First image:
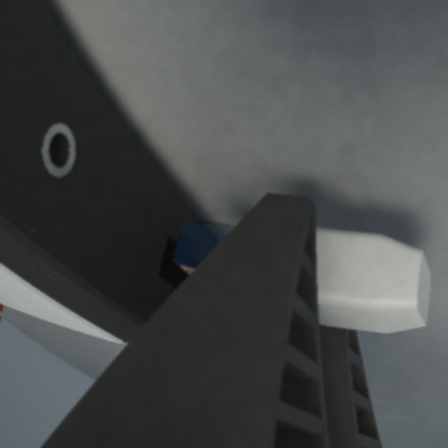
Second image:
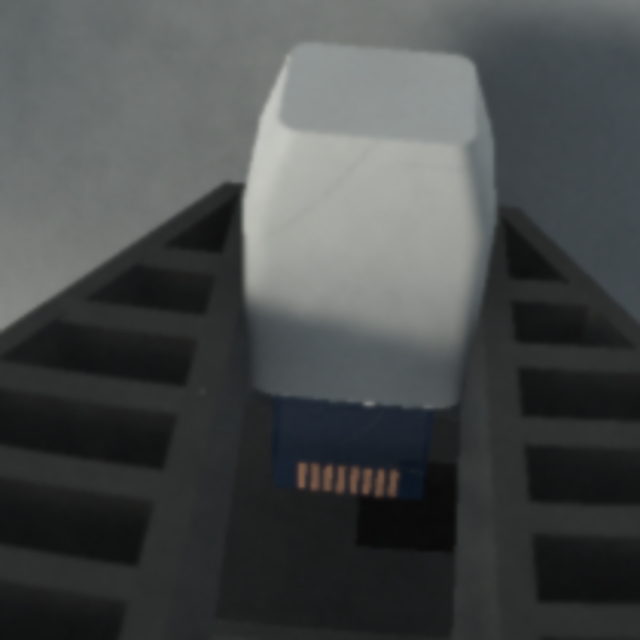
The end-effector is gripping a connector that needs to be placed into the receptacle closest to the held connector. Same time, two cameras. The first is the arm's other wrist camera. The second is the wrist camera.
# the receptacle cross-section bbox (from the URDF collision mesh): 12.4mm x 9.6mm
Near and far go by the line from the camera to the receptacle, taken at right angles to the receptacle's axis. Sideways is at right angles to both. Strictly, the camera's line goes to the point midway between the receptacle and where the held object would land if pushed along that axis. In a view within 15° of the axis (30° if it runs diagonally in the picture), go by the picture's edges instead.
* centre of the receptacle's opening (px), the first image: (179, 268)
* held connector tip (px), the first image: (193, 255)
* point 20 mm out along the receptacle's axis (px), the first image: (283, 284)
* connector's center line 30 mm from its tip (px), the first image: (370, 284)
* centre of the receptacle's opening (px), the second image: (431, 515)
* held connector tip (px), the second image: (349, 461)
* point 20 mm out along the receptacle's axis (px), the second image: (459, 360)
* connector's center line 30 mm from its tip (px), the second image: (371, 191)
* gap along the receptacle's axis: 0.0065 m
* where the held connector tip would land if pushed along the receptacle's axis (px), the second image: (345, 507)
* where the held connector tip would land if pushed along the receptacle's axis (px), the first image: (160, 250)

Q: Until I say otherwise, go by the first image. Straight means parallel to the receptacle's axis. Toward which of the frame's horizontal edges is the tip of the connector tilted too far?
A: Toward the top edge

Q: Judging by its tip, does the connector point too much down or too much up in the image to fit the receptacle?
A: up

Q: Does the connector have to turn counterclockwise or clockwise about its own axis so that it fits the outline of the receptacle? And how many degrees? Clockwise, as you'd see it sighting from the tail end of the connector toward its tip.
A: counterclockwise, 1°

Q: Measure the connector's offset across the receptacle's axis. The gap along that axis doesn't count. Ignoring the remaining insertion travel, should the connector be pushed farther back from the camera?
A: Yes.
